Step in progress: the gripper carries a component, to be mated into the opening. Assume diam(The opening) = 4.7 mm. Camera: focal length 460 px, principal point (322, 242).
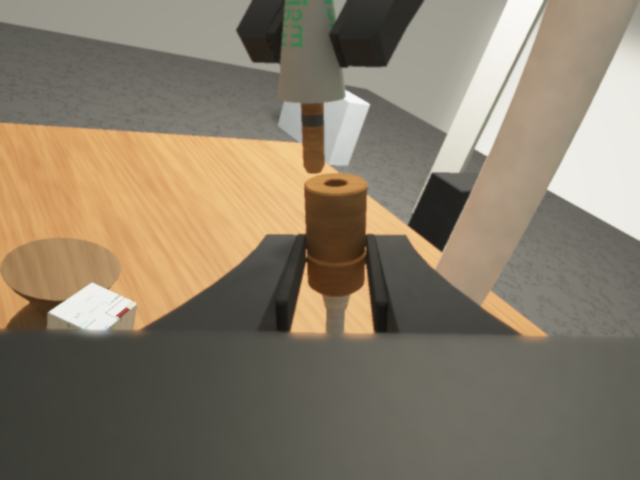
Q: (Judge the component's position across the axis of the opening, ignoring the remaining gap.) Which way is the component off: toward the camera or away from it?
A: Toward the camera, 2.5 mm.
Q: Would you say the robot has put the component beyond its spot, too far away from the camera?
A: No
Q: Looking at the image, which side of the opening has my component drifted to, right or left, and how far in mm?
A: Left, 4.2 mm
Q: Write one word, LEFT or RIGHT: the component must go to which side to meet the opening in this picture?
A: RIGHT
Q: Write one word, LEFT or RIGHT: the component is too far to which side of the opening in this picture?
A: LEFT
